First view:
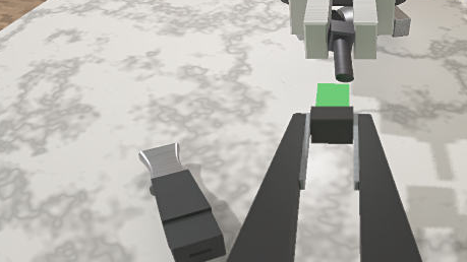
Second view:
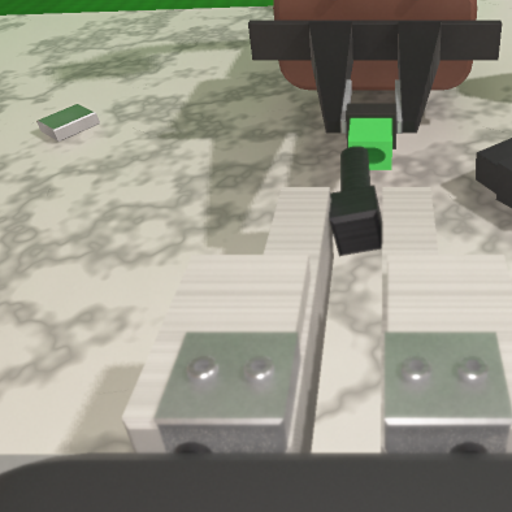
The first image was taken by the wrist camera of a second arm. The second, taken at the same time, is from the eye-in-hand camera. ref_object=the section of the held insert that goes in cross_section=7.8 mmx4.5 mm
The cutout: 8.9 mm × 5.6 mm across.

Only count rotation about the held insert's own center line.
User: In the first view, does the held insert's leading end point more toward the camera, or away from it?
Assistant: toward
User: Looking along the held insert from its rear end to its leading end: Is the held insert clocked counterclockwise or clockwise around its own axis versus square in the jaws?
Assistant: counterclockwise
